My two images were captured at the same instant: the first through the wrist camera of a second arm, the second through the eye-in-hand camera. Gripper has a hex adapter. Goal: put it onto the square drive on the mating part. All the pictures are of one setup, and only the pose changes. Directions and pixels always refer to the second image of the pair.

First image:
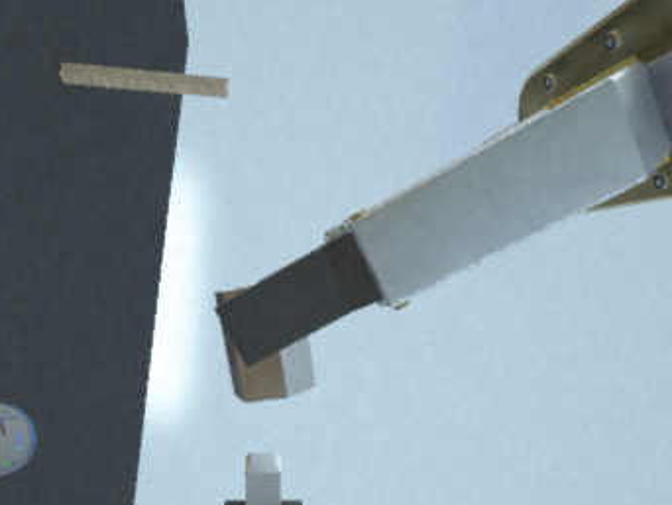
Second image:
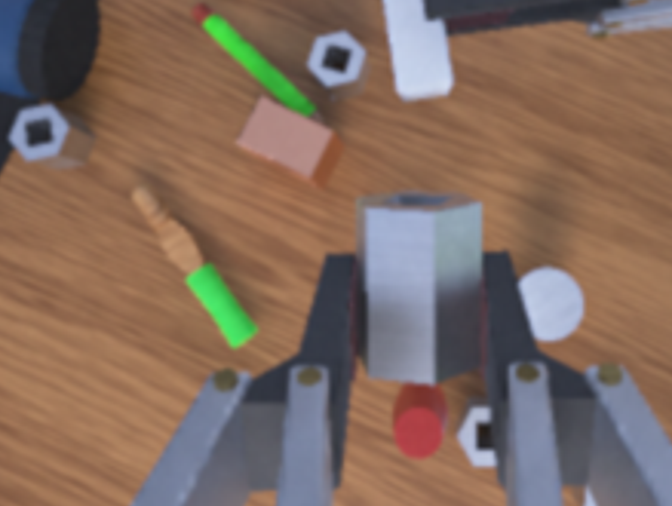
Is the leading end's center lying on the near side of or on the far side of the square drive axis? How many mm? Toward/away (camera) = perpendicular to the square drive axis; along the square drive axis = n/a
3.9 mm to the near side
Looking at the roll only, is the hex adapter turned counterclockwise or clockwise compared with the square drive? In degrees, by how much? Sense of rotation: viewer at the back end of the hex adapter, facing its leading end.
17° counterclockwise
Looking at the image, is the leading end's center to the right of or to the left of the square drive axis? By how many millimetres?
5.6 mm left

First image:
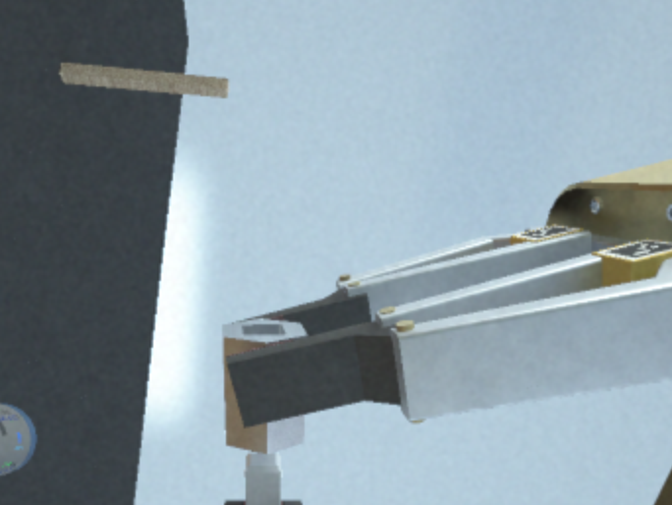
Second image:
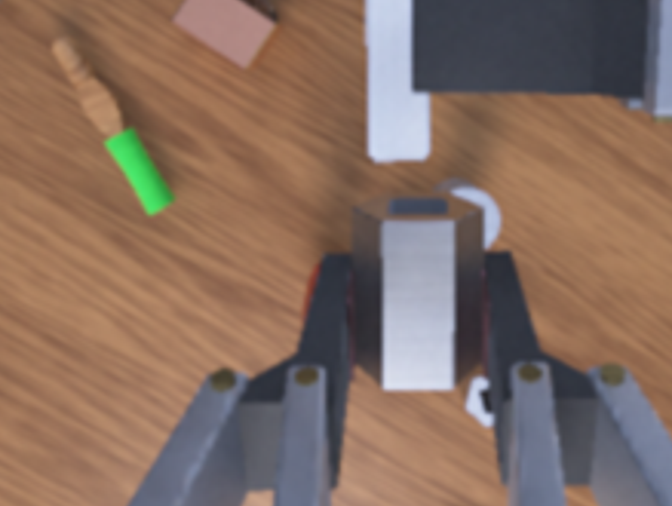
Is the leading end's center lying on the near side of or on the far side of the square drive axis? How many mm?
0.3 mm to the far side
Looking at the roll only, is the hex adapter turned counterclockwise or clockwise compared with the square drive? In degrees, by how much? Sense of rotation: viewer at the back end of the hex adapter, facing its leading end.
5° counterclockwise
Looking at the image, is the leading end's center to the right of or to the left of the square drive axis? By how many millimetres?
4.4 mm right

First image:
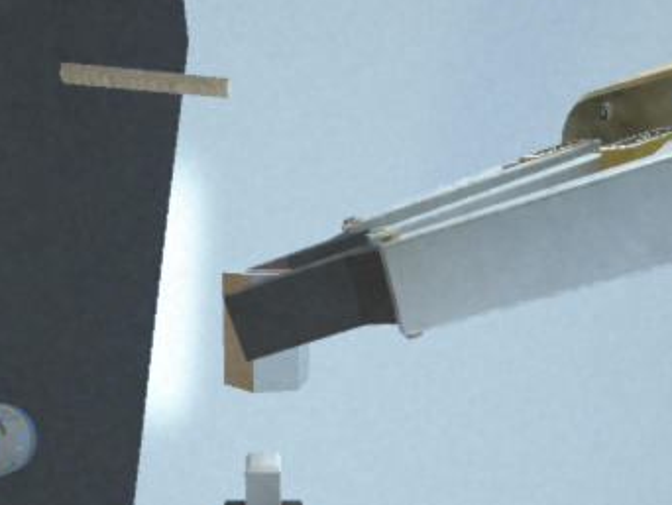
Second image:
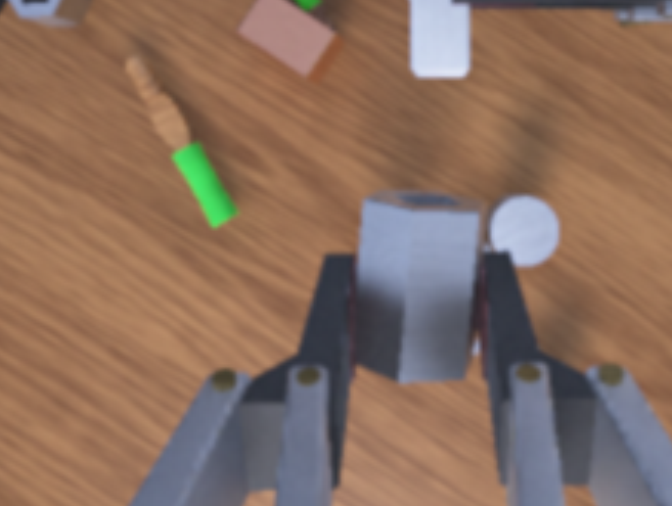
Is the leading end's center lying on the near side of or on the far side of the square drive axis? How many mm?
1.4 mm to the near side
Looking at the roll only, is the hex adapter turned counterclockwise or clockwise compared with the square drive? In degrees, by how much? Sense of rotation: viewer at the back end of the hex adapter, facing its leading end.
18° clockwise
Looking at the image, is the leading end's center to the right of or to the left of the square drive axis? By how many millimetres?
3.2 mm left

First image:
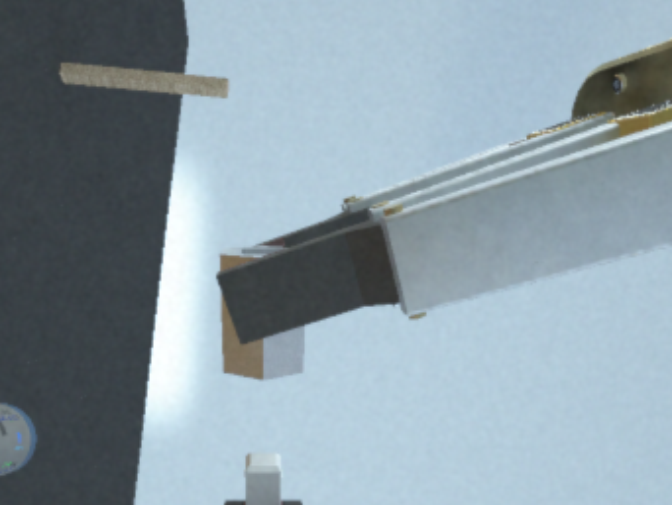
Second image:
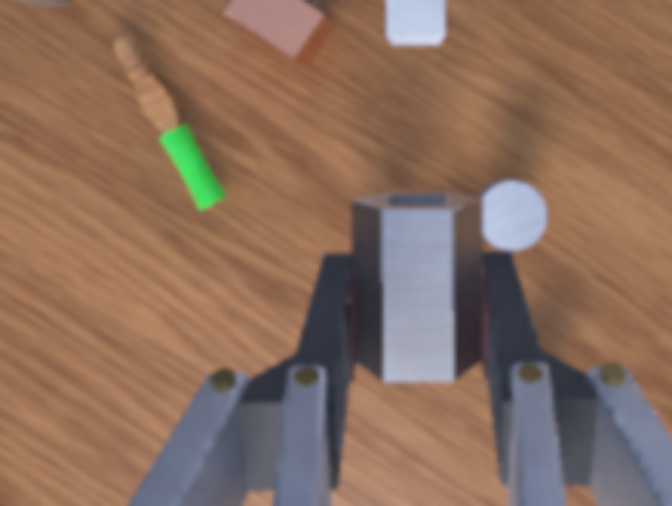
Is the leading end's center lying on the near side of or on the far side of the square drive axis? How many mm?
0.0 mm
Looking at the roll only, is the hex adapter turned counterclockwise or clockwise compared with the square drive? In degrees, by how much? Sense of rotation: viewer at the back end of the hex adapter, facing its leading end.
0°
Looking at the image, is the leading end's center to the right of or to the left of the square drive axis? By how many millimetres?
0.0 mm

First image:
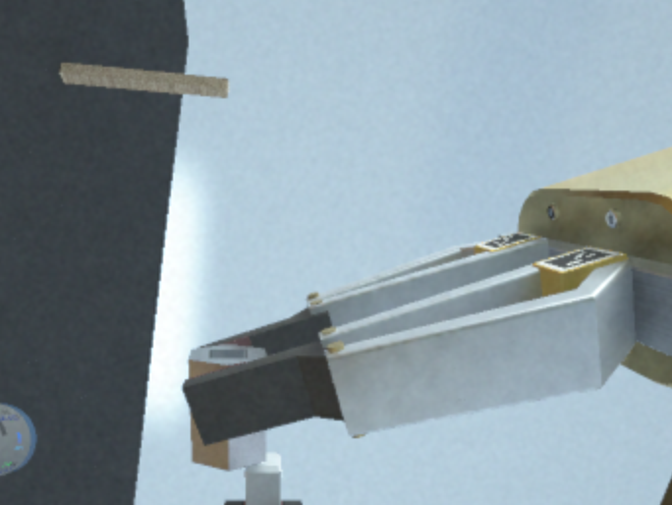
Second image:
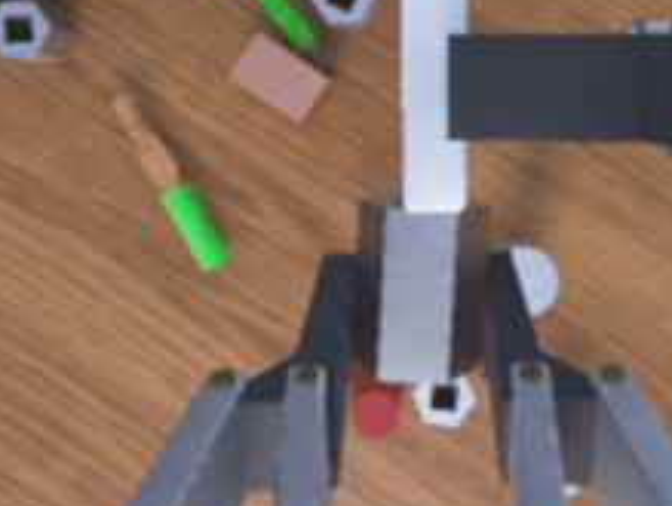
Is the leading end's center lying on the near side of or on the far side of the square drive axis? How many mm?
12.1 mm to the far side
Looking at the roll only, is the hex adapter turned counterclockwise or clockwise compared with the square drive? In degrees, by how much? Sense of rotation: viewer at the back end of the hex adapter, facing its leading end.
3° counterclockwise
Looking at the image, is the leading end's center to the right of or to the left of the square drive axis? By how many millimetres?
2.1 mm left

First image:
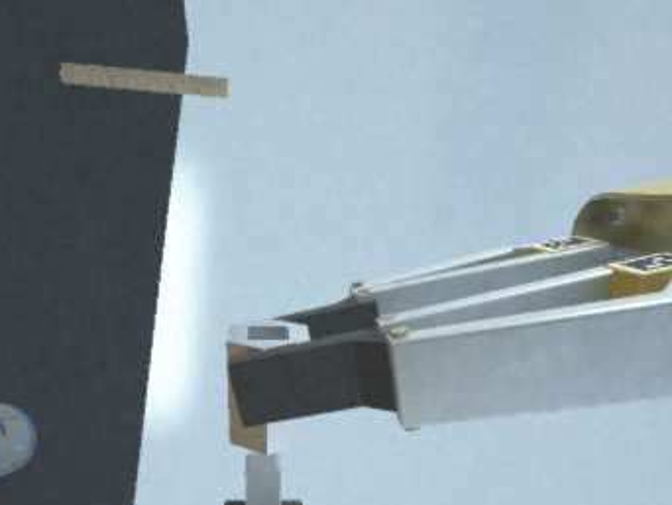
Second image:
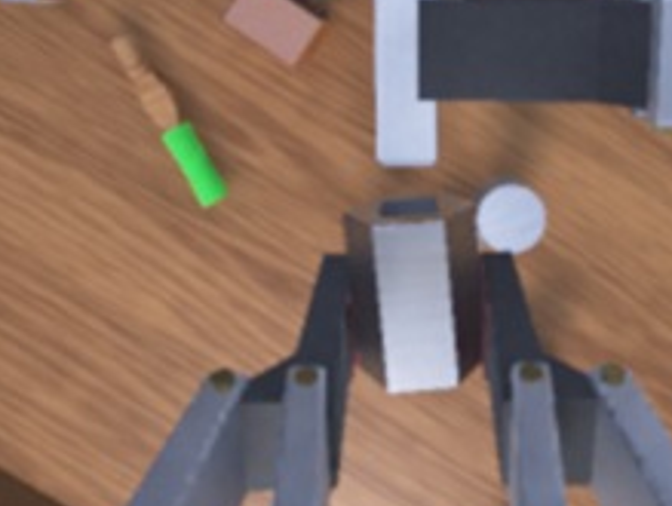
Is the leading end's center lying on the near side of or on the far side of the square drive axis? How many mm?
1.5 mm to the near side
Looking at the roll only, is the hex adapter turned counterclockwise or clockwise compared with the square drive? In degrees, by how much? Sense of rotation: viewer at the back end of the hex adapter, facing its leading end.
1° clockwise
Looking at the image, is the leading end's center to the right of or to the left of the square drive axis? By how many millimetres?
0.0 mm
